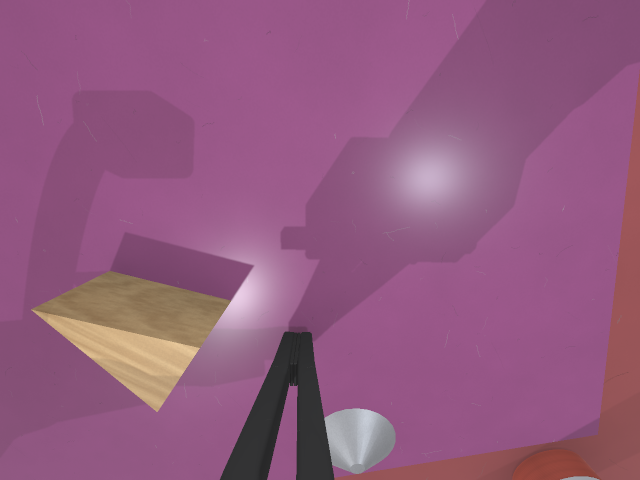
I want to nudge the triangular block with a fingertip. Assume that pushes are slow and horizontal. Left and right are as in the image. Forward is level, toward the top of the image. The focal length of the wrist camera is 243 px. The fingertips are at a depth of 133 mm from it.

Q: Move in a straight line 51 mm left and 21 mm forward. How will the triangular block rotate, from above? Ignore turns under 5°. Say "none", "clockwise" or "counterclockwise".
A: counterclockwise
